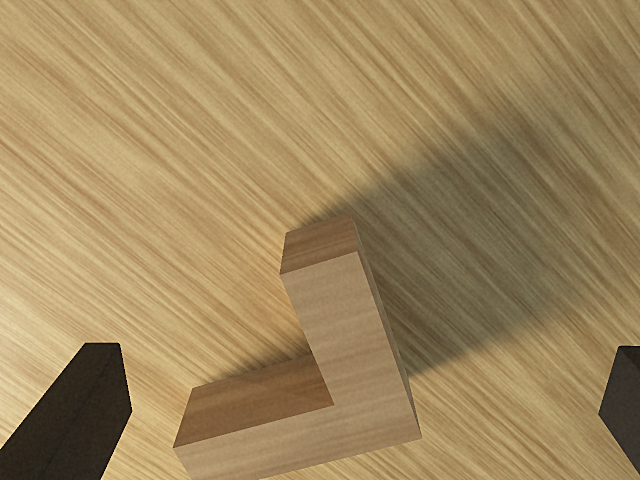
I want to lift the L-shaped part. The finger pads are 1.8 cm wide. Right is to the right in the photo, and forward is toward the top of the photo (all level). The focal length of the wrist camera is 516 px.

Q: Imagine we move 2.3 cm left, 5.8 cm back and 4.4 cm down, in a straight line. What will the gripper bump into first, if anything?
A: Nothing

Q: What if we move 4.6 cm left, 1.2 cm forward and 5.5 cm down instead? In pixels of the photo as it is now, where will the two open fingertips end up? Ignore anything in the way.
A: [25, 219] and [362, 222]

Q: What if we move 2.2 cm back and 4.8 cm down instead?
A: [190, 332] and [509, 334]

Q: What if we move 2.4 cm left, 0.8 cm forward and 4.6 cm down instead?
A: [91, 244] and [443, 247]
